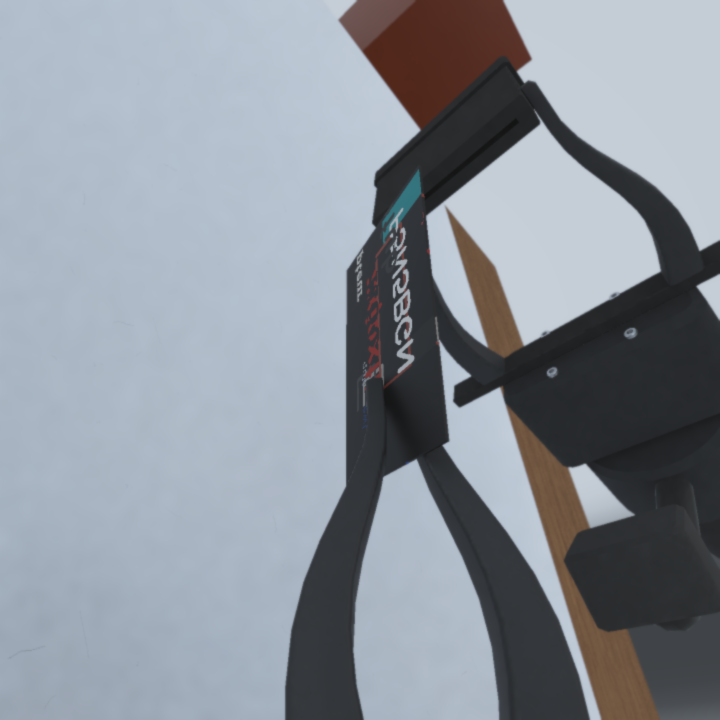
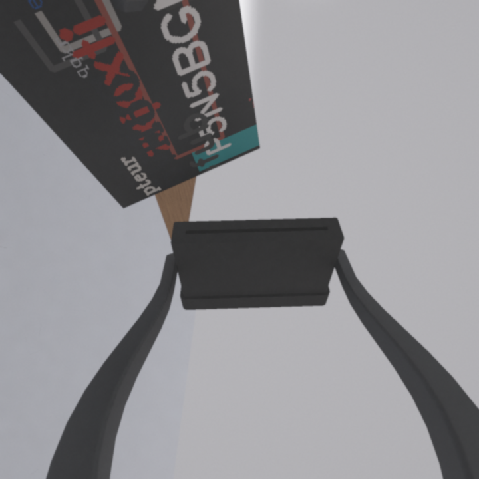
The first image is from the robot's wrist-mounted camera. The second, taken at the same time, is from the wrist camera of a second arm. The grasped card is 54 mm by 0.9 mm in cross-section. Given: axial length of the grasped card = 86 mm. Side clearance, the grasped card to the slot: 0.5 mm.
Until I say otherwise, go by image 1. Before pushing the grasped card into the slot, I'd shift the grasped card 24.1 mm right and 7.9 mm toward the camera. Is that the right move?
Not yet. Tilt the grasped card's tail end 4° left and 18° toward the camera, pivoting on its tip. Twist it 20° clockwise, as seen from its tail end. Then make that move, and slide it straight in.
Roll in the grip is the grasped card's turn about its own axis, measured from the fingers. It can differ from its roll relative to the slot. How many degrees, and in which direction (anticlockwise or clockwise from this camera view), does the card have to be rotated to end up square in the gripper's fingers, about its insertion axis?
26°, anticlockwise
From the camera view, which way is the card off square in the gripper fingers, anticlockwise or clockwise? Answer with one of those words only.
clockwise
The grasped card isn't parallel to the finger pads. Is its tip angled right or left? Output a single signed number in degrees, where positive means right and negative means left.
1
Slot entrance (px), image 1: (449, 177)
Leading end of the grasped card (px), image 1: (378, 224)
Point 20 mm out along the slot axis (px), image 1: (452, 202)
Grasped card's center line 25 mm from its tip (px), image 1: (381, 283)
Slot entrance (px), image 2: (256, 230)
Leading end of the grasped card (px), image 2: (192, 177)
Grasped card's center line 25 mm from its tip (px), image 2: (168, 126)
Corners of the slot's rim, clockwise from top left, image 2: (186, 230), (326, 226), (327, 230), (186, 233)
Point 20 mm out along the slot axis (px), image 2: (258, 188)
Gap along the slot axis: 18.2 mm
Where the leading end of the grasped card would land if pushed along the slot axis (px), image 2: (197, 214)
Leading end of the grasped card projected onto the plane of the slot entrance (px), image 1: (381, 200)
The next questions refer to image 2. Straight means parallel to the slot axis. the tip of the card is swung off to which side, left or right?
right
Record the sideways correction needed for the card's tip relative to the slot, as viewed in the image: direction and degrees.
Left, 9°
